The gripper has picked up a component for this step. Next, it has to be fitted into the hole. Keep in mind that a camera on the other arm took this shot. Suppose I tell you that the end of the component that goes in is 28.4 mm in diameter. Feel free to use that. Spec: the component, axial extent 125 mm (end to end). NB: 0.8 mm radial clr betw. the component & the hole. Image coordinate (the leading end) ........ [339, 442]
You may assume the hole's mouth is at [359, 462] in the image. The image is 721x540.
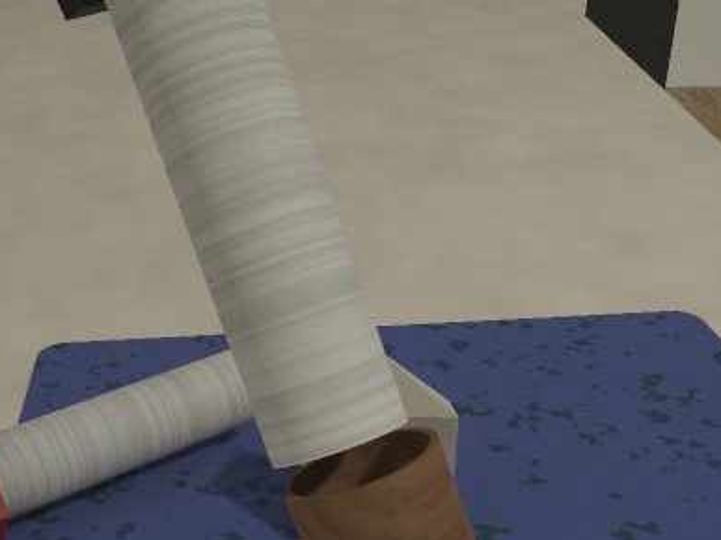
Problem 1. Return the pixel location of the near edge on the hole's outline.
[367, 483]

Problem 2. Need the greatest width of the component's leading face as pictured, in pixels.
143 px

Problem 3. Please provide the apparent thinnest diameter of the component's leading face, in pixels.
16 px

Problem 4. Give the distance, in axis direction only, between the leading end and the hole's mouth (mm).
5.7 mm

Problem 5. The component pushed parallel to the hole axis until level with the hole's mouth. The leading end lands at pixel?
[349, 468]

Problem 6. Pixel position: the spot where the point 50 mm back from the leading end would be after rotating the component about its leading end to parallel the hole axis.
[246, 201]

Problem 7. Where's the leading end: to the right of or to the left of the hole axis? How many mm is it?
Left, 2.1 mm

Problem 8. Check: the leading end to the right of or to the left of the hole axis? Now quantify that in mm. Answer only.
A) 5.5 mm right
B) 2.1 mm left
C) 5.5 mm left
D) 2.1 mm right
B

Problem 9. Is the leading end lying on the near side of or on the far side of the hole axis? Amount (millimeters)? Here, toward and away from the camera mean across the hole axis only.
Near side, 1.7 mm

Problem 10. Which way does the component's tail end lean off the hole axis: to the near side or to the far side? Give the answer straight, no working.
Far side

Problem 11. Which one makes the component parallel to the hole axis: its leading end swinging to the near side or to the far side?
Far side

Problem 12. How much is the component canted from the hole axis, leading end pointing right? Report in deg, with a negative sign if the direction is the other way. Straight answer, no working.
-1.7

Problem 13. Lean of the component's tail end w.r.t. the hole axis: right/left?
Right
